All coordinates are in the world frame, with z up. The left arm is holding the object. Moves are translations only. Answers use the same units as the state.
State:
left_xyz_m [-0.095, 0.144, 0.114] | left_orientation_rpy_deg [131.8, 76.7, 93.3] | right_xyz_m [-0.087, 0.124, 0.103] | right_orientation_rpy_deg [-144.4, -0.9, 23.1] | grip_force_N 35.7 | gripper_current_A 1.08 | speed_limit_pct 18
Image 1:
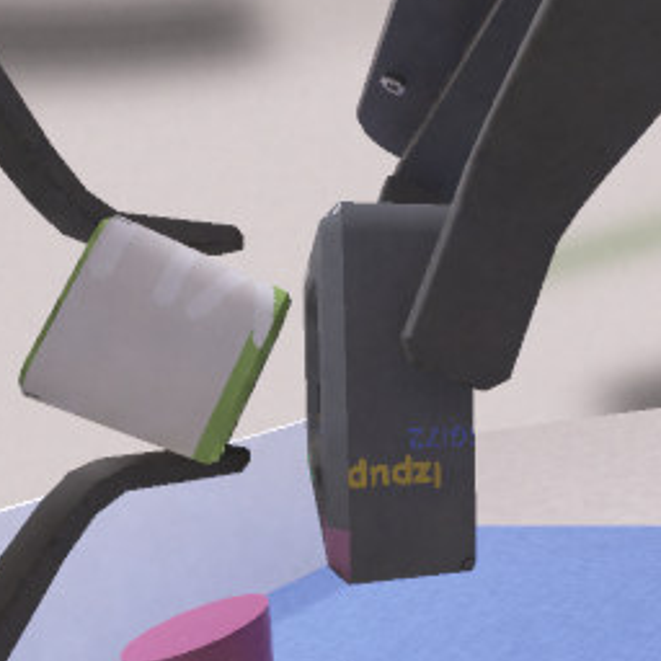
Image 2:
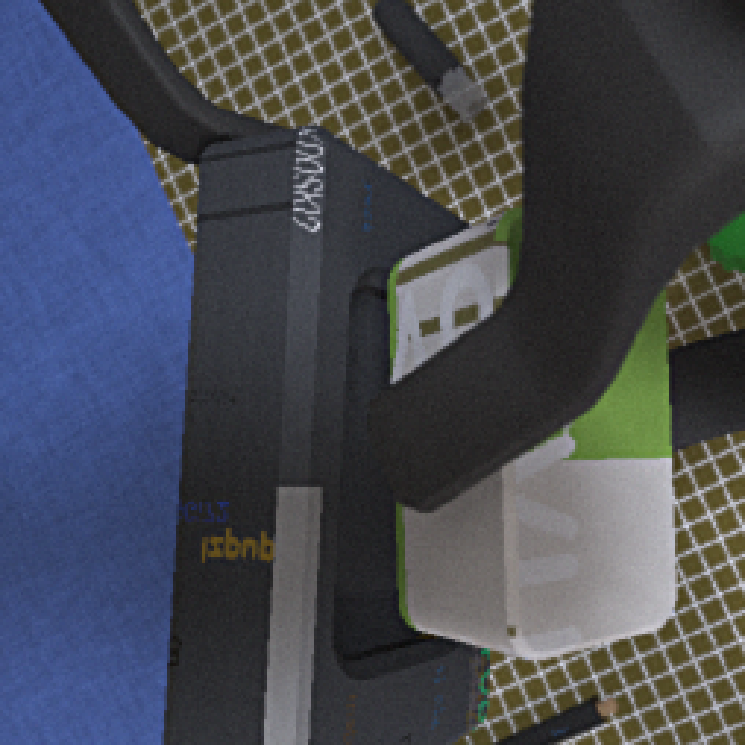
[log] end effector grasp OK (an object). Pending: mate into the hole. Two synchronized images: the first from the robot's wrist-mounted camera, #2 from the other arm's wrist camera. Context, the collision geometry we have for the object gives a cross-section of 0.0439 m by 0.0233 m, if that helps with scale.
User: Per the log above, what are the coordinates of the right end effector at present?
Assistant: [-0.087, 0.124, 0.103]
